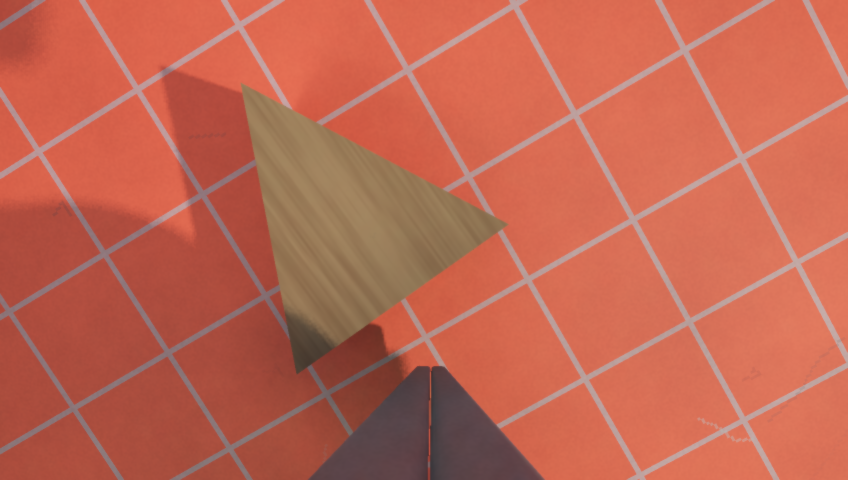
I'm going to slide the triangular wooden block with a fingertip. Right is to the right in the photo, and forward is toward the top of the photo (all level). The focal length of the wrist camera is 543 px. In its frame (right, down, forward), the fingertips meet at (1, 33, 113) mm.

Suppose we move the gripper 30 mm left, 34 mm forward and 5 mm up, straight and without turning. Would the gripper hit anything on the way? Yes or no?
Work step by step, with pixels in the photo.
Path of the gripper's tip: (430, 398) to (278, 237)
Height above the table: 15 mm to 20 mm
After 13 mm, a finger hits the triangular wooden block at (337, 344).
Answer: Yes
